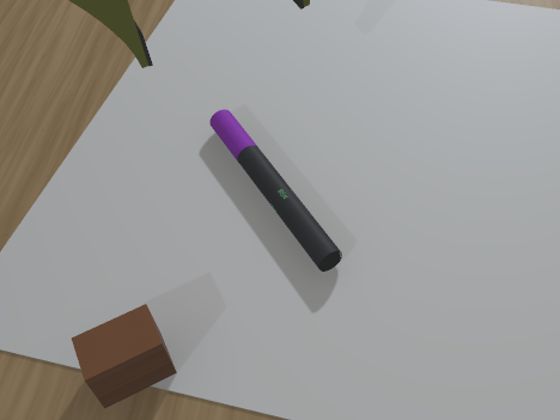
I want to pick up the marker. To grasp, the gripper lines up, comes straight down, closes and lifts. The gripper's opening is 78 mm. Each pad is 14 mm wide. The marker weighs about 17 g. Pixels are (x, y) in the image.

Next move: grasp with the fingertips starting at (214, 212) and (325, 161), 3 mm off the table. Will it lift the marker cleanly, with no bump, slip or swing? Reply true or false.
true
